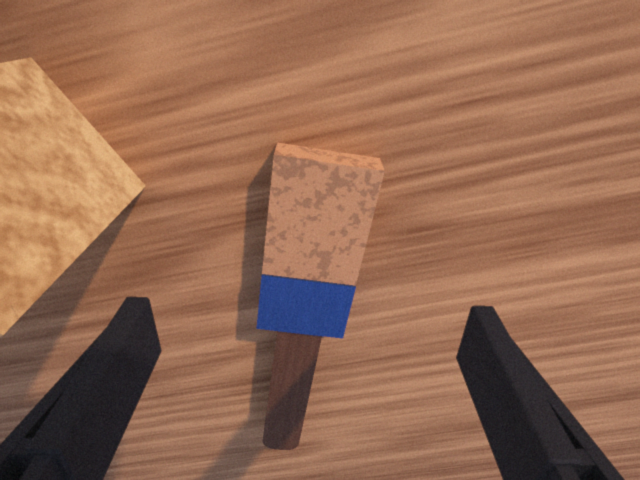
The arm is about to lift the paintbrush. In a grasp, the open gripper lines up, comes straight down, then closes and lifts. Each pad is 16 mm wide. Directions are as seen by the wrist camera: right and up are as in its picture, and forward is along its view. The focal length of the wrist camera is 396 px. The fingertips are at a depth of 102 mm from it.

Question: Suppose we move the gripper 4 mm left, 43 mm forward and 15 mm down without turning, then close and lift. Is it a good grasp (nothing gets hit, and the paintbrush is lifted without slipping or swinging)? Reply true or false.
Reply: false

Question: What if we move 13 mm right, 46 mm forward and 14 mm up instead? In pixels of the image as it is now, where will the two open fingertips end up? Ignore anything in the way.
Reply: [241, 260] and [452, 266]

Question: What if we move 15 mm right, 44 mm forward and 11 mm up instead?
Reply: [246, 268] and [460, 274]
